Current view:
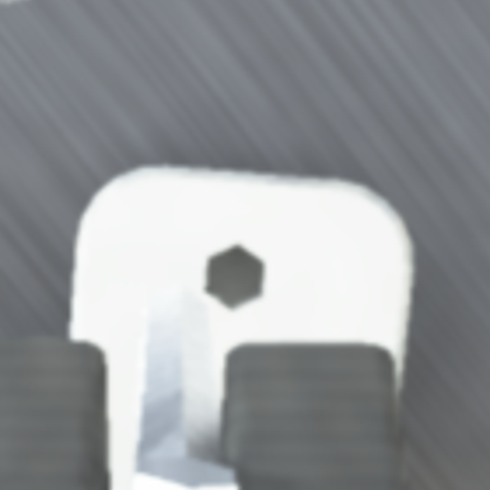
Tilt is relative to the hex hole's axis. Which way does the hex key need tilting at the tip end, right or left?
Right
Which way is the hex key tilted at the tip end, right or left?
Left
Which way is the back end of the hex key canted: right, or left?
It's canted right.
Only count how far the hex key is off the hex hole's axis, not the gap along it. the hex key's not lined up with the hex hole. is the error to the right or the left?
to the left
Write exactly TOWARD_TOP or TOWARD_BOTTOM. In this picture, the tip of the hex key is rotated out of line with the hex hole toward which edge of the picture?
TOWARD_TOP
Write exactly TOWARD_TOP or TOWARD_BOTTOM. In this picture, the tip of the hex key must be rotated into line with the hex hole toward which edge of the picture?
TOWARD_BOTTOM
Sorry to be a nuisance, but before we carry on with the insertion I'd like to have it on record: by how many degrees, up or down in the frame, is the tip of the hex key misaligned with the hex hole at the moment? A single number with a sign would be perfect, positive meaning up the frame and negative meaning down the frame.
+7°
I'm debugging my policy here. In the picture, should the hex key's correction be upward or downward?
Upward
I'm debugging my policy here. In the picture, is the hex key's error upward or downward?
Downward
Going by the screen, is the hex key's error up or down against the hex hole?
The error is down on the screen.
